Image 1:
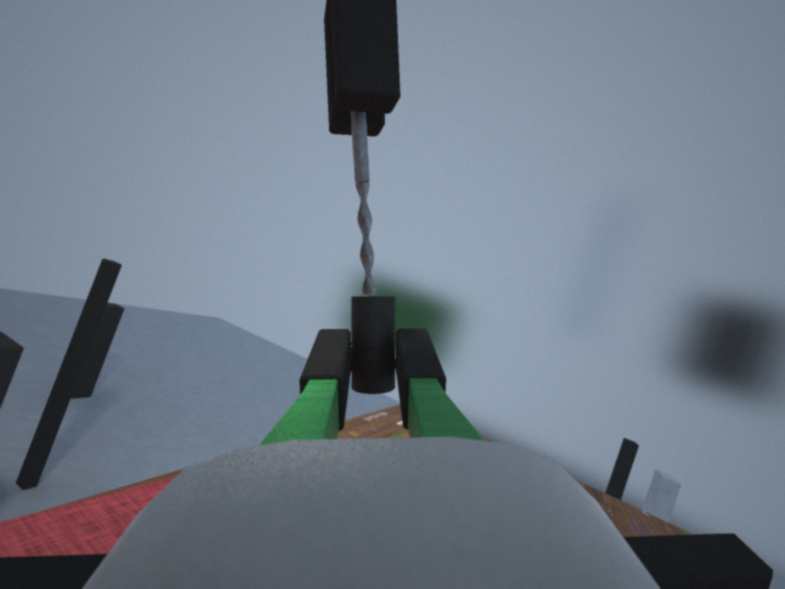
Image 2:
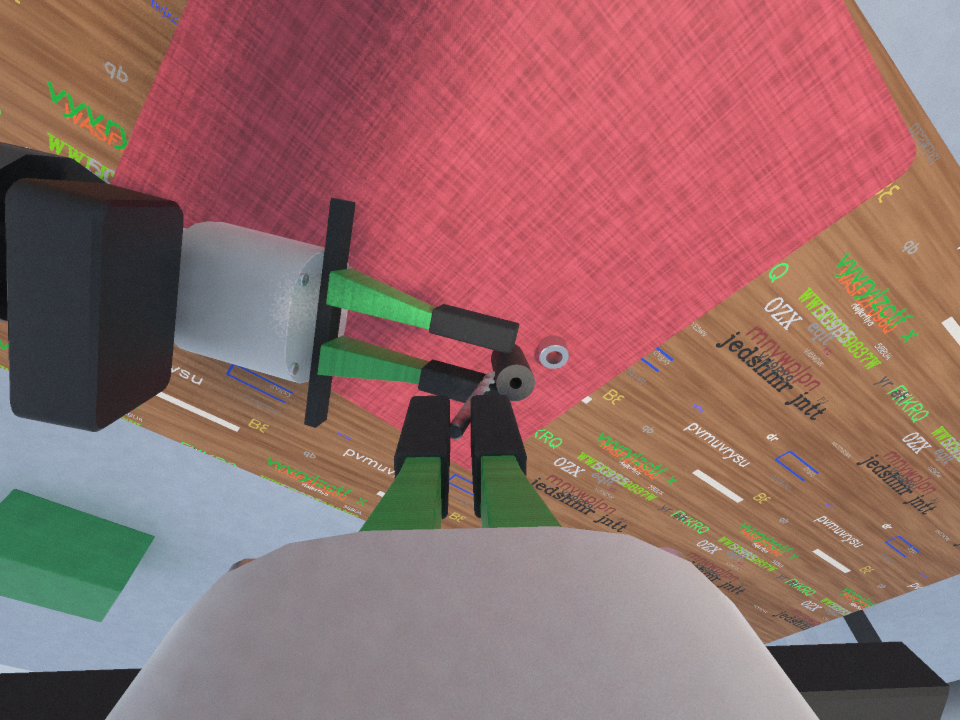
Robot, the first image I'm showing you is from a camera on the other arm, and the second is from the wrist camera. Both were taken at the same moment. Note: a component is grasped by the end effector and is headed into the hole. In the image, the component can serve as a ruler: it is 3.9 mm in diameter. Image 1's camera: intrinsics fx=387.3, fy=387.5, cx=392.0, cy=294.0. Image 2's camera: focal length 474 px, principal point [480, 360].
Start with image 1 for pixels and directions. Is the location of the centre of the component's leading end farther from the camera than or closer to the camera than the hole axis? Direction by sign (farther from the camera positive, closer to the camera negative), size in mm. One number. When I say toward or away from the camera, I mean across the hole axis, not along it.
-8.9

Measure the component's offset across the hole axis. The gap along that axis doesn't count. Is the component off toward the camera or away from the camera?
toward the camera

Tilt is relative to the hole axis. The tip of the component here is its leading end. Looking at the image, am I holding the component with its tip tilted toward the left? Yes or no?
No

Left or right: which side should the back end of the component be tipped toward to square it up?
Right

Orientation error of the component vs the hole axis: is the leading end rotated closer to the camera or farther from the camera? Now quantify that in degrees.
farther, 13.9°
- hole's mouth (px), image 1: [373, 296]
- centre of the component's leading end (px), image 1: [369, 293]
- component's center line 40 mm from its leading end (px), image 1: [359, 142]
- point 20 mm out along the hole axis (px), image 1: [373, 230]
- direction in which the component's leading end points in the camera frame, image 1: [0.05, 0.97, 0.25]
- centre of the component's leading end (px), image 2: [491, 376]
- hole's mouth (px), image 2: [515, 383]
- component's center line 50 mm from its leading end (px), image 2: [459, 424]
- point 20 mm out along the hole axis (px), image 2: [523, 406]
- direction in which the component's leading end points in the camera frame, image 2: [0.18, -0.20, 0.96]
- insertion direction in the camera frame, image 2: [-0.05, -0.31, 0.95]
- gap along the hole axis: 0.9 mm
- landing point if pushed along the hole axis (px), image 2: [491, 375]
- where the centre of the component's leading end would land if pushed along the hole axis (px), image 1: [369, 296]

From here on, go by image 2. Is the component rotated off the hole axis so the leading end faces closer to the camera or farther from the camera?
farther
